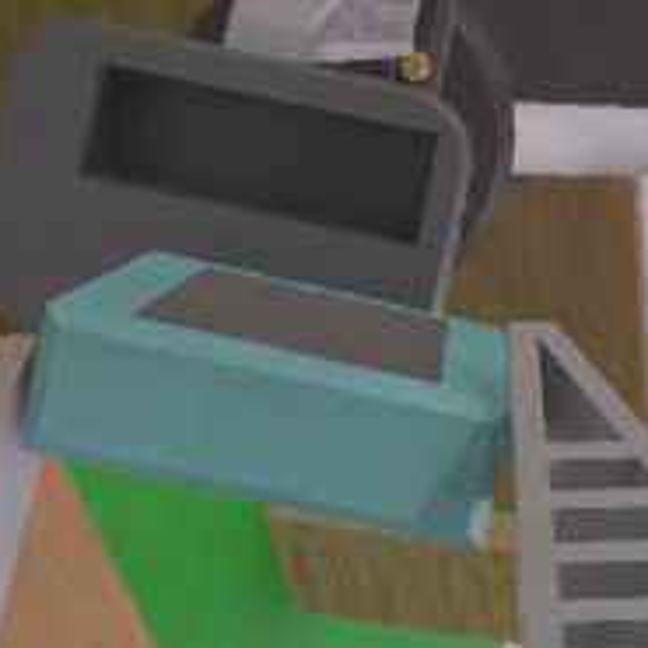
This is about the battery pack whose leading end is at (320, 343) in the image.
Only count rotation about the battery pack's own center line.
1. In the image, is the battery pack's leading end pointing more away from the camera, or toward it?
away
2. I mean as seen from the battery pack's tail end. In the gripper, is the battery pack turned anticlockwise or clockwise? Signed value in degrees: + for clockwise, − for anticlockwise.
14
